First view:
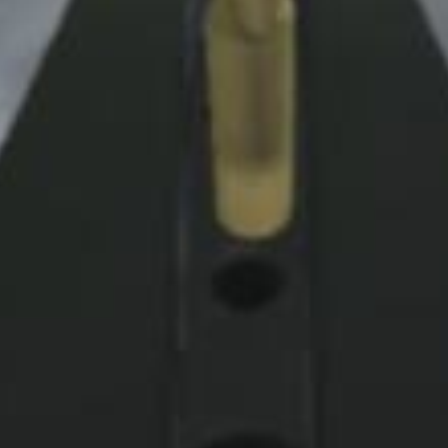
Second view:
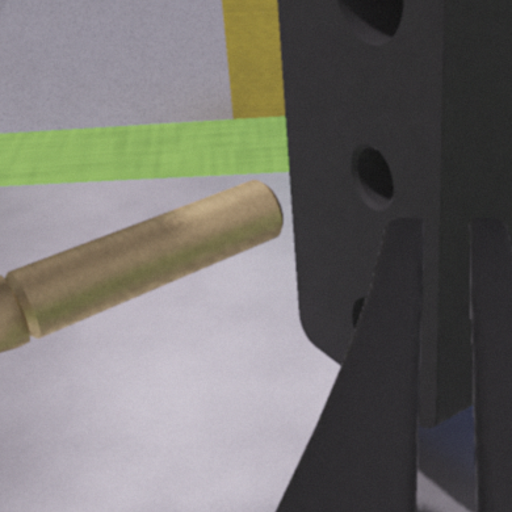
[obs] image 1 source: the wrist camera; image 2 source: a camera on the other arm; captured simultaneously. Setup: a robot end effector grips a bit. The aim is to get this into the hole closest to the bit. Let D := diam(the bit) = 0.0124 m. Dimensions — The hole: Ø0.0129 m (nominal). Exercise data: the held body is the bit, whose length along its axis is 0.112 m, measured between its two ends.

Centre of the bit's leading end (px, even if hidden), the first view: [253, 211]
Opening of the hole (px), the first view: [246, 277]
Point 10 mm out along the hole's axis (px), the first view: [245, 252]
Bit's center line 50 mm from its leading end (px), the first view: [249, 6]
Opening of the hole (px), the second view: [371, 177]
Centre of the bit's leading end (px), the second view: [269, 206]
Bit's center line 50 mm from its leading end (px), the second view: [17, 308]
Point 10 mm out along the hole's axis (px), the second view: [333, 189]
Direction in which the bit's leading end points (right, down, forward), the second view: [0.74, -0.37, 0.57]
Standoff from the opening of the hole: 24.6 mm
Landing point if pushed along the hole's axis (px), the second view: [367, 175]
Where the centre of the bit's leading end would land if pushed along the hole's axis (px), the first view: [253, 278]
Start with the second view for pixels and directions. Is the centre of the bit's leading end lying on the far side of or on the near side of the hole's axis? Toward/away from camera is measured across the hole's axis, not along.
Far side
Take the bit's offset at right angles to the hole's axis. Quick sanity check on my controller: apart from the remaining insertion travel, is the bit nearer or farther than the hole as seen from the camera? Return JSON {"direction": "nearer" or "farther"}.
{"direction": "farther"}
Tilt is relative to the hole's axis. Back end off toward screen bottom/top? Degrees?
Toward screen bottom, 4°
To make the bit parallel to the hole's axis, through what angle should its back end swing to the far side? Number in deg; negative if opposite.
-1
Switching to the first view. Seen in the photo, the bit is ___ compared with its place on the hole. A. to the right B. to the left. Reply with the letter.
A
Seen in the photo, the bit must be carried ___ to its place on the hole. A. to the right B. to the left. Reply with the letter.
B
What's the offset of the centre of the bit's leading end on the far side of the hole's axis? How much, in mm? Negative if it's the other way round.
0.0
